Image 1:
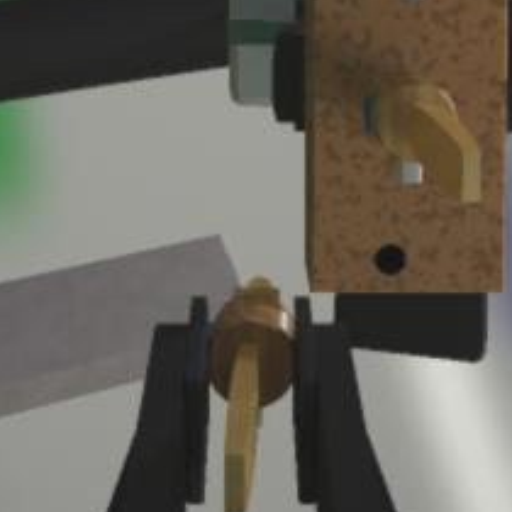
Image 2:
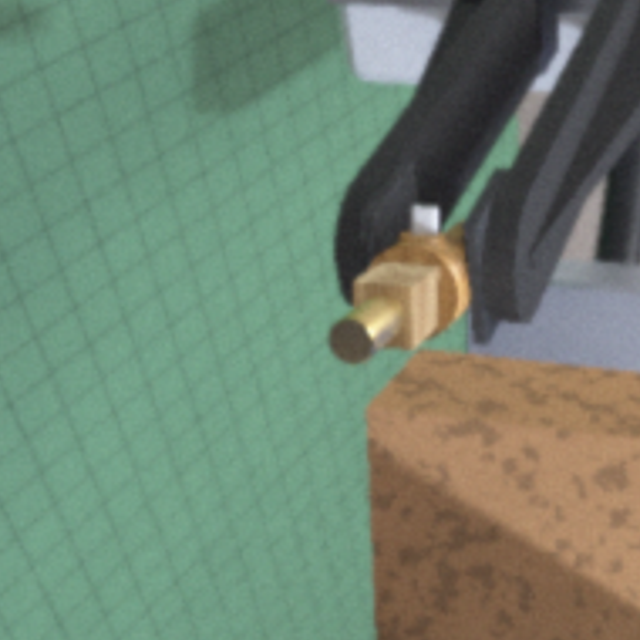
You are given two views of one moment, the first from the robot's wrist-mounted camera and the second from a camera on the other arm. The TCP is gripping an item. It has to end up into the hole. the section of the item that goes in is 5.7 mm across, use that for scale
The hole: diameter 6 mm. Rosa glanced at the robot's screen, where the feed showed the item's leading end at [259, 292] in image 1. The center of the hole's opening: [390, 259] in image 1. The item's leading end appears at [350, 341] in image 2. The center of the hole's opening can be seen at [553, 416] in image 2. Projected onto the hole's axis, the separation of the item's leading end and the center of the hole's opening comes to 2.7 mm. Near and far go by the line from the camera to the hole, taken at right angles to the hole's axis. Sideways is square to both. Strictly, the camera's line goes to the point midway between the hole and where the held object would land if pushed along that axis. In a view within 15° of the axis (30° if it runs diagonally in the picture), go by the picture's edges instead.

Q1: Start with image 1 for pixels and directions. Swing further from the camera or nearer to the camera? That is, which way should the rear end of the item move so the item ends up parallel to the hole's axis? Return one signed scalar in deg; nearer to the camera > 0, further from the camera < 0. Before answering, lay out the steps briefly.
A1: Tip at [259, 292]
50 mm back along its center line: [243, 413]
If it were straight, that would be at [264, 454]
The difference has a component of 43.4 px nearer to the camera
At about 7.91 px/mm, that's 43.4 / 7.91 = 5.5 mm
Its rear end leans asin(5.5 / 50) = 6° that way, so its tip points further from the camera
Answer: -6
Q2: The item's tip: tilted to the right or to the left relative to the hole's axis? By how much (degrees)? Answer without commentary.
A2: 2° right
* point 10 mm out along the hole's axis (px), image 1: [400, 280]
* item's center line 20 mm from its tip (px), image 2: [403, 299]
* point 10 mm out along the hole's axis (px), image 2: [572, 379]
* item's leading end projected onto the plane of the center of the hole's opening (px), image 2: [341, 350]
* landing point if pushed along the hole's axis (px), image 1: [259, 286]
